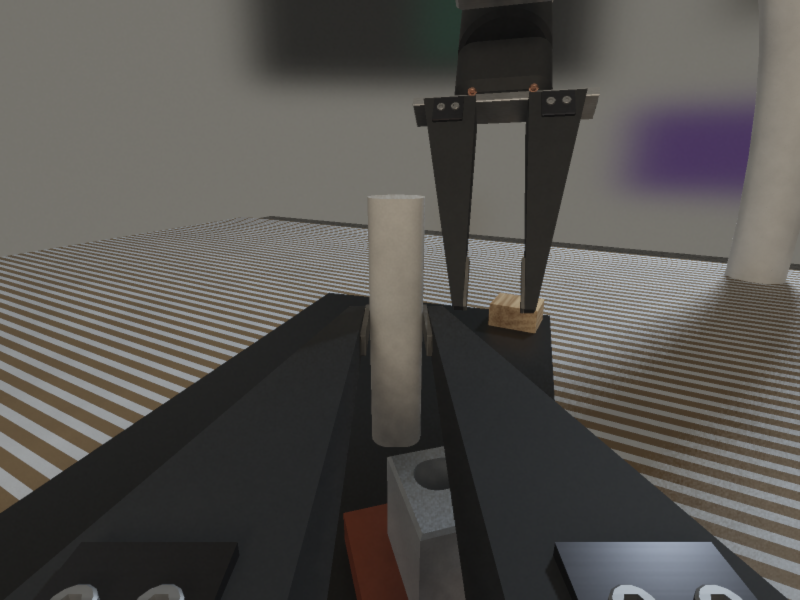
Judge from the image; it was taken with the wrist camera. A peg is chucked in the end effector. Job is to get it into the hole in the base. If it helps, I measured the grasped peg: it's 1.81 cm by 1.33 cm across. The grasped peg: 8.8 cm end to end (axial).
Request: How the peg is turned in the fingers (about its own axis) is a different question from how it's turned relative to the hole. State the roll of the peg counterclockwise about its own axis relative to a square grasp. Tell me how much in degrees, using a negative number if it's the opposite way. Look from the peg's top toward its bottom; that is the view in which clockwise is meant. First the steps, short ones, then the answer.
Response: Across its bottom, its midline runs from [372, 435] to [419, 435]
Square in the fingers, that would run from [372, 435] to [419, 435]
So it's rolled about 0°
Final answer: 0

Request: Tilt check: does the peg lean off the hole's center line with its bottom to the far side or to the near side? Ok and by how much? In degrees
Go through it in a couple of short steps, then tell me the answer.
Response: If it were straight, the peg would be seen about 54° from end-on
It's seen about 54° from end-on
Its top leans 54 - 54 = 0°
Final answer: 0 degrees

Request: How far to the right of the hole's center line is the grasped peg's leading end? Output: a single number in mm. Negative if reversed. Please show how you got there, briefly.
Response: Bottom at [396, 435], hole at [441, 472]
Gap along the axis ≈ 9.6 mm
Pushed straight in, it lands at [396, 456]
Its miss has a component of 45.5 px left
Scale that way ≈ 2.68 px/mm
Offset = 45.5 / 2.68 = 17.0 mm
Final answer: -17.0

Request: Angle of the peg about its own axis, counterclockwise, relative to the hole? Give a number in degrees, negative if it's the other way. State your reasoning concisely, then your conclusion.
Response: Across its bottom, its midline runs from [372, 435] to [419, 435]
Matched to the hole, that would run from [373, 439] to [418, 431]
So it's rolled about 16° clockwise
Final answer: -16

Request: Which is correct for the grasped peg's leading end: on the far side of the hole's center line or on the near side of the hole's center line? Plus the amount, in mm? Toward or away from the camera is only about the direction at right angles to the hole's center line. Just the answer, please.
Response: 7.7 mm to the far side

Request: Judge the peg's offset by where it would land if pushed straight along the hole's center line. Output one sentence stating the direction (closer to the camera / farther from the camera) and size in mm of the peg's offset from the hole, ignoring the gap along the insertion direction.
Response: The peg is 7.7 mm farther from the camera.

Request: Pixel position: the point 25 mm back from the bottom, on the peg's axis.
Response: [396, 376]

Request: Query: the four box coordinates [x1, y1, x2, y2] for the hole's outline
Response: [413, 457, 469, 490]

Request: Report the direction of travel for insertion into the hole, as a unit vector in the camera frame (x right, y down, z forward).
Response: [0.00, 0.95, 0.31]

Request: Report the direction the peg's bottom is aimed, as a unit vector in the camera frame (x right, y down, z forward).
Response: [0.00, 0.95, 0.31]

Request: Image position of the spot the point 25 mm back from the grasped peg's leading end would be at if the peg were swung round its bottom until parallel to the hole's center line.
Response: [396, 376]
